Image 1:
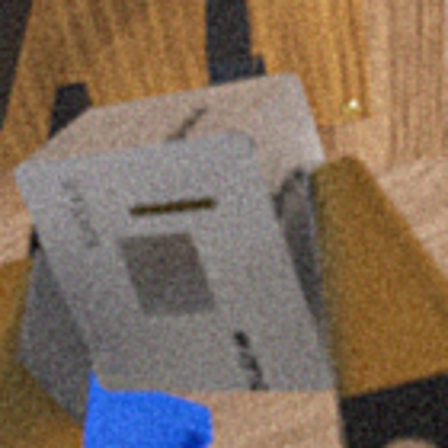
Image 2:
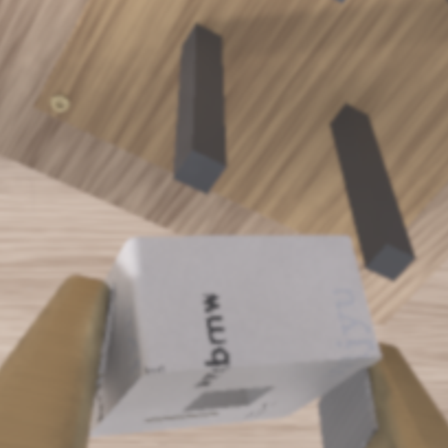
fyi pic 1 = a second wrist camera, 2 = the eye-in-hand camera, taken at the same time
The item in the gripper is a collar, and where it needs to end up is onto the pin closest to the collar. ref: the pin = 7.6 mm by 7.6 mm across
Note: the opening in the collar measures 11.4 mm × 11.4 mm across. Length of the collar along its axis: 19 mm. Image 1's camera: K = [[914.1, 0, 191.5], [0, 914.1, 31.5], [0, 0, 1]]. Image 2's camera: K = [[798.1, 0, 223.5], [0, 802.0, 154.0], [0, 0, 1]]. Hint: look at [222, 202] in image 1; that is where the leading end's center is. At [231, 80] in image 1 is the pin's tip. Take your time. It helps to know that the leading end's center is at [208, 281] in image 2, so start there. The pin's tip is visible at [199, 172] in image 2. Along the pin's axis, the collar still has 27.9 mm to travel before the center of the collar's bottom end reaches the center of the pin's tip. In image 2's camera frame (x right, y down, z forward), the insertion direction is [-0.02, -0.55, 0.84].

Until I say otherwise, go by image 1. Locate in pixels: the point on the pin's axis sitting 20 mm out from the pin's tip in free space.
[237, 165]
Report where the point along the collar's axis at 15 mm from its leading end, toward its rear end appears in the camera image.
[179, 258]
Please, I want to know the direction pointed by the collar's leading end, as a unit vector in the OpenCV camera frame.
[0.41, -0.33, 0.85]
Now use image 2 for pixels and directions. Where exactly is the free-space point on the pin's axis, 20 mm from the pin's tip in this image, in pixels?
[198, 240]
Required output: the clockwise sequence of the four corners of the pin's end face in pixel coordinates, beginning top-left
[192, 150], [227, 166], [207, 195], [172, 179]
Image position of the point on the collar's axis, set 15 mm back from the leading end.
[223, 373]
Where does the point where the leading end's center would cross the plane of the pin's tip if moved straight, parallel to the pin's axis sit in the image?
[208, 181]
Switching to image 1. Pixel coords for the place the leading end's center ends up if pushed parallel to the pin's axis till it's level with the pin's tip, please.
[217, 78]
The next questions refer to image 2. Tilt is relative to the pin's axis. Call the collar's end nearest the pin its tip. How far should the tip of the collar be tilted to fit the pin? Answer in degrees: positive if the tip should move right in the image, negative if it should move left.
+9°
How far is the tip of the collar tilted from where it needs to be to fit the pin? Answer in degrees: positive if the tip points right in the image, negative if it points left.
-9°
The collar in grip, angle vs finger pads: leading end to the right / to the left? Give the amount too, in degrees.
left, 16°
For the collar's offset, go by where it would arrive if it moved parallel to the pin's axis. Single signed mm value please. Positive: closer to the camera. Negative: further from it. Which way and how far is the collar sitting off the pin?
-1.9
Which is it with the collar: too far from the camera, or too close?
Too far from the camera, 1.9 mm.
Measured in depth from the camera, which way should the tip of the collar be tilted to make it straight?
Away from the camera
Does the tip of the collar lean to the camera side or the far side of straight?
It leans to the camera side, by 27°.
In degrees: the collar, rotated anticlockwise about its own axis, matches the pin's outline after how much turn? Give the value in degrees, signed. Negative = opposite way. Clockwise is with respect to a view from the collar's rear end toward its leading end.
-13
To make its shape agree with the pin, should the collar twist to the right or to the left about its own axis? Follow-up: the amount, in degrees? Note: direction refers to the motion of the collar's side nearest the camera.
right, 13°
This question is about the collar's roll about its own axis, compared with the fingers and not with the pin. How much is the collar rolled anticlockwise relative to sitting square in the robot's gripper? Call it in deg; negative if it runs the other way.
-4
